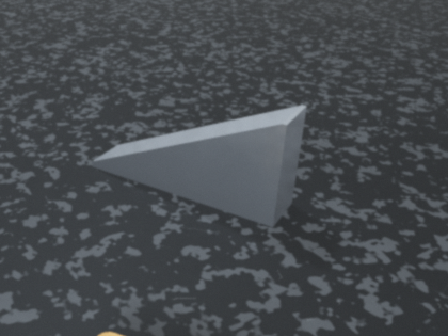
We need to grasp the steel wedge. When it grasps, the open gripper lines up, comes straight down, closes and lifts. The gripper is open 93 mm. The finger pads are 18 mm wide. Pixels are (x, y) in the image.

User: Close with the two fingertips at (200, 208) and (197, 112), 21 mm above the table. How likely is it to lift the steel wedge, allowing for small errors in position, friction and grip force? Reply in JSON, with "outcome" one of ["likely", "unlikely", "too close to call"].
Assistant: {"outcome": "too close to call"}
